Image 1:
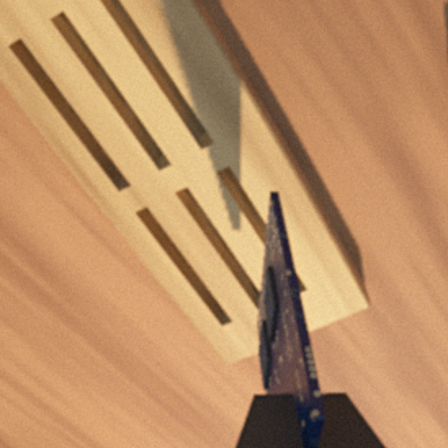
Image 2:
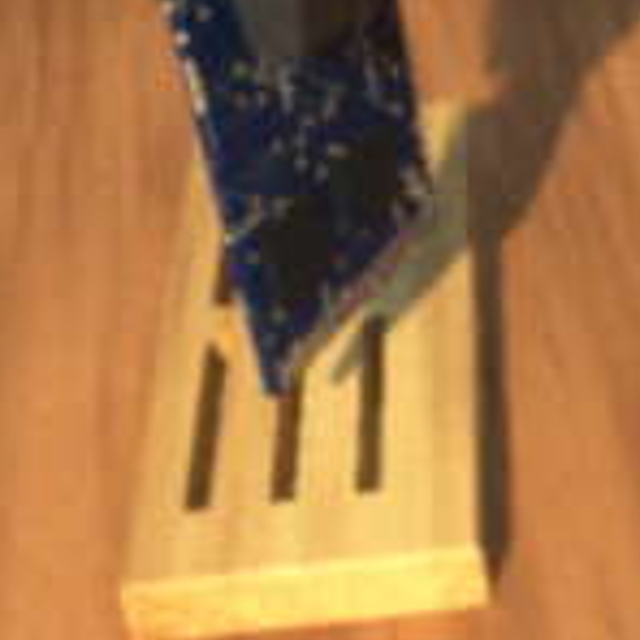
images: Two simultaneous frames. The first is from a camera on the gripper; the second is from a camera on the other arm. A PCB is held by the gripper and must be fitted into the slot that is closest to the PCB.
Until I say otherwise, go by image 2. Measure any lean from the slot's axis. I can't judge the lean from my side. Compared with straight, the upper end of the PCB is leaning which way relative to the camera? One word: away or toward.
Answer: toward

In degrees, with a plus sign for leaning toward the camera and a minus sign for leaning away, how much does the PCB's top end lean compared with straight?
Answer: +5°

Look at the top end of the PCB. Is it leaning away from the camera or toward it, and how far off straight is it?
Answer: Toward the camera, 5 degrees

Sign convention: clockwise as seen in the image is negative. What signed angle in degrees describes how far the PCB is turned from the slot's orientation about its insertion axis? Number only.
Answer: -30

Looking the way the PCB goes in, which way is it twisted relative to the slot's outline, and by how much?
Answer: Clockwise, 30°

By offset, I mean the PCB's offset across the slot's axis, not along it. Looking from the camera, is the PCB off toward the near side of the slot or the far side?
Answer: Far side

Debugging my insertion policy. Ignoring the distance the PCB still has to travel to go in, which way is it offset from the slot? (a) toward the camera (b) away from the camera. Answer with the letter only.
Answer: b
